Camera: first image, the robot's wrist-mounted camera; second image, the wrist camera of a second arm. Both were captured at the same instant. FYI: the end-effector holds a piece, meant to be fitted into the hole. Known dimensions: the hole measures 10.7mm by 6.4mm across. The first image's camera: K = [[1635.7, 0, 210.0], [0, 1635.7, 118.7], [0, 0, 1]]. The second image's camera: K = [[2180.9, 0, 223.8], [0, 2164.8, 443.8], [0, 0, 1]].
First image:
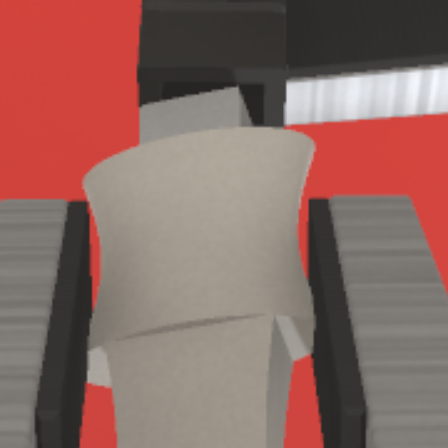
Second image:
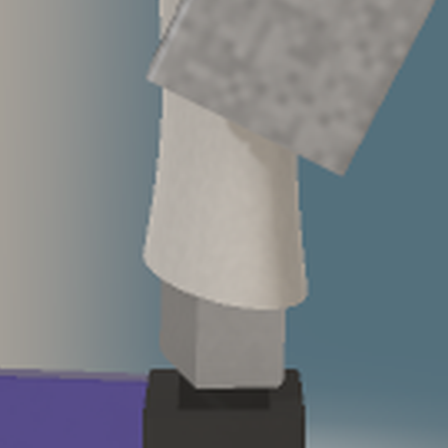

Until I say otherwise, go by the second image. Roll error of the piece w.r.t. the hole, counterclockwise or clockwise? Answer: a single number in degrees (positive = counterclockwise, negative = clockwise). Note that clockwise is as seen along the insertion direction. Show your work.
Across its tip, its midline runs from [178, 371] to [259, 368]
Matched to the hole, that would run from [177, 368] to [261, 371]
So it's rolled about 15° counterclockwise
=> 15

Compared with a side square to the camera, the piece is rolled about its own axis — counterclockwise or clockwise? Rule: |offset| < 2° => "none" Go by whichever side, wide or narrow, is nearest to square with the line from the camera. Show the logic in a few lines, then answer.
Across its tip, its midline runs from [178, 371] to [259, 368]
Square to the camera, that would run from [177, 368] to [261, 371]
So it's rolled about 15° counterclockwise
=> counterclockwise

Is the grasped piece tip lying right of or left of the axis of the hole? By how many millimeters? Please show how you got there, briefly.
Tip at [219, 369], hole at [224, 392]
Gap along the axis ≈ 1.3 mm
Pushed straight in, it lands at [219, 387]
Its miss has a component of 4.8 px left
Scale that way ≈ 14.47 px/mm
Offset = 4.8 / 14.47 = 0.3 mm
=> left, 0.3 mm

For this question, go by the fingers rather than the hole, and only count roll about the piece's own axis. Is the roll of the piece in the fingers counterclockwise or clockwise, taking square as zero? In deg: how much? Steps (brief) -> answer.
Across its tip, its midline runs from [178, 371] to [259, 368]
Square in the fingers, that would run from [177, 368] to [261, 371]
So it's rolled about 15° counterclockwise
=> counterclockwise, 15°

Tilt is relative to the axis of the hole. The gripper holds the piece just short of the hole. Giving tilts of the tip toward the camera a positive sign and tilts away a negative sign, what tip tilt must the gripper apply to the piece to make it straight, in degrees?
+2°

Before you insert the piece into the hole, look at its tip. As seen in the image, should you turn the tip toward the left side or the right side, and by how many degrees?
The right side, 2 degrees

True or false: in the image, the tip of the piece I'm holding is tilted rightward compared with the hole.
False

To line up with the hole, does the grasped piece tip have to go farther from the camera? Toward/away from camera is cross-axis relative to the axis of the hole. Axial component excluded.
no

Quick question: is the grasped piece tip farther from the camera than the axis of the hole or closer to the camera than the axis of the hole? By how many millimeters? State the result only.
farther, 1.5 mm
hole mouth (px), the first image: [211, 103]
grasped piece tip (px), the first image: [197, 114]
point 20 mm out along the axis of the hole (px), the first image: [208, 260]
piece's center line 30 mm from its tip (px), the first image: [199, 357]
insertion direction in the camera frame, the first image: [0.02, -0.75, 0.66]
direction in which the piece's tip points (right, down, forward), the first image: [-0.01, -0.73, 0.68]
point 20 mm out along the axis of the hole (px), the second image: [224, 101]
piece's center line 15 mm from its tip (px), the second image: [226, 155]
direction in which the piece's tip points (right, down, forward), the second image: [-0.03, 0.96, 0.28]
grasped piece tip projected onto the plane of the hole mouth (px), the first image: [197, 105]
